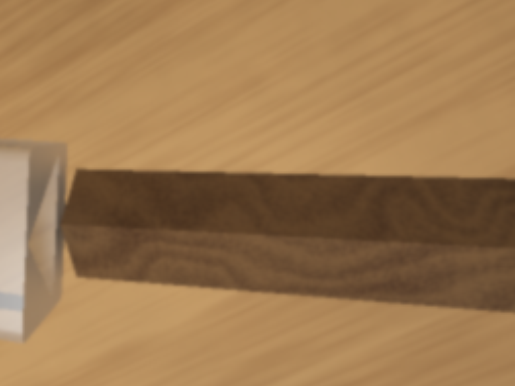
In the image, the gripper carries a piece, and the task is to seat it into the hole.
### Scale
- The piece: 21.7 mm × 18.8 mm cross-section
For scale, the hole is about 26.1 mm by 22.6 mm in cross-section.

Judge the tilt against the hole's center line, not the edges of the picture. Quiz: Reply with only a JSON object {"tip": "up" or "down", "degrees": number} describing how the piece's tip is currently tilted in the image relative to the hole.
{"tip": "down", "degrees": 3}
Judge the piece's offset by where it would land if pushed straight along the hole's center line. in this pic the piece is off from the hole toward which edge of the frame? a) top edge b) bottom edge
a
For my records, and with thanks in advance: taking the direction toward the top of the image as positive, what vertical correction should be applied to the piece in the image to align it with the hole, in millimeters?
-2 mm
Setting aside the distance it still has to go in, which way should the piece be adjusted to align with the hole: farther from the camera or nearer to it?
Nearer
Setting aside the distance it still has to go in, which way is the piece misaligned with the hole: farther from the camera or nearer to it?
Farther
